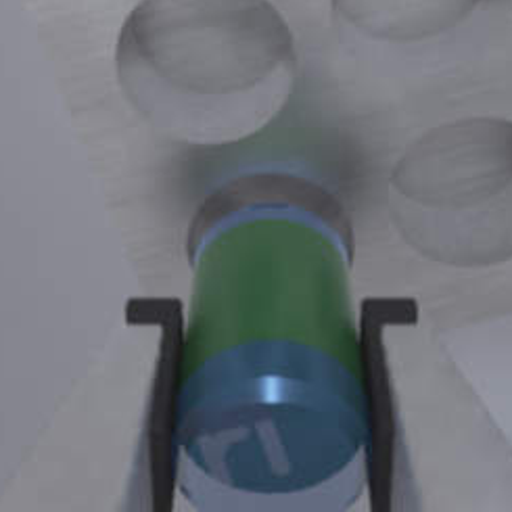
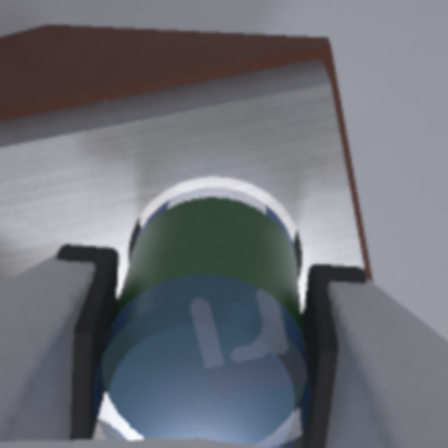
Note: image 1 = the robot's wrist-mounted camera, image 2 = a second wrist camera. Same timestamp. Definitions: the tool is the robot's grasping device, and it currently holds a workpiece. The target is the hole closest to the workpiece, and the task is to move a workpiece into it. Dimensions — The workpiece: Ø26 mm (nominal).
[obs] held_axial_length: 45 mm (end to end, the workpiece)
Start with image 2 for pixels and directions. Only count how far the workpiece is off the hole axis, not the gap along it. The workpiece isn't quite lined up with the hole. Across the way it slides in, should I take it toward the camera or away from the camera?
away
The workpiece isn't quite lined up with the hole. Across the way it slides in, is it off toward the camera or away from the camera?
toward
